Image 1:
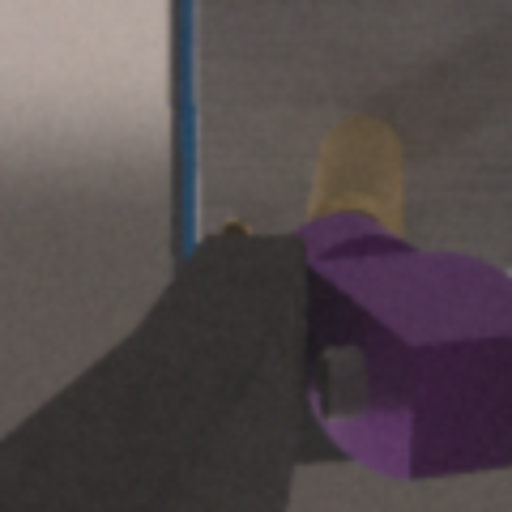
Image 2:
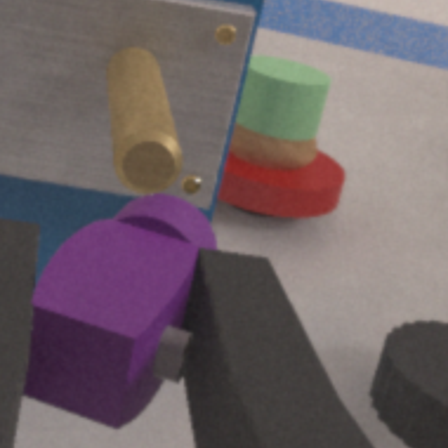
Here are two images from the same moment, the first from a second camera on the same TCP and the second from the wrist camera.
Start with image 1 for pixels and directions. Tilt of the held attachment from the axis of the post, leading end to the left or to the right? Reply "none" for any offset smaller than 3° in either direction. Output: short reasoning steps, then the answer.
Leading end at (336, 290)
30 mm back along its center line: (449, 380)
If it were straight, that would be at (323, 384)
The difference has a component of 126.0 px to the right
At about 12.11 px/mm, that's 126.0 / 12.11 = 10.4 mm
Its back end leans asin(10.4 / 30) = 20° that way, so its leading end points to the left
Answer: left
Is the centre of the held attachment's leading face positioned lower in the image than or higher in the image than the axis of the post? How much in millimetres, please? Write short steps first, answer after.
Leading end at (336, 290), post at (352, 245)
Gap along the axis ≈ 25.6 mm
Pushed straight on, it lands at (343, 230)
Its miss has a component of 15.1 px toward the top of the picture
Scale that way ≈ 8.77 px/mm
Offset = 15.1 / 8.77 = 1.7 mm
Answer: 1.7 mm higher
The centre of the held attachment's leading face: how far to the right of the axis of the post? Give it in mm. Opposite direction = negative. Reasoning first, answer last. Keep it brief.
Leading end at (336, 290), post at (352, 245)
Gap along the axis ≈ 25.6 mm
Pushed straight on, it lands at (343, 230)
Its miss has a component of 8.1 px to the left
Scale that way ≈ 9.01 px/mm
Offset = 8.1 / 9.01 = 0.9 mm
Answer: -0.9
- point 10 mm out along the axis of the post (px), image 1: (349, 268)
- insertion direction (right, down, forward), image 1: [0.00, -0.26, 0.97]
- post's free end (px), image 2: (148, 165)
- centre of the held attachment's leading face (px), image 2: (164, 245)
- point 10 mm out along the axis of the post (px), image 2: (152, 189)
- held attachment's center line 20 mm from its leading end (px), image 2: (121, 303)
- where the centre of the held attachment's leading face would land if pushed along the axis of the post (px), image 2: (152, 176)
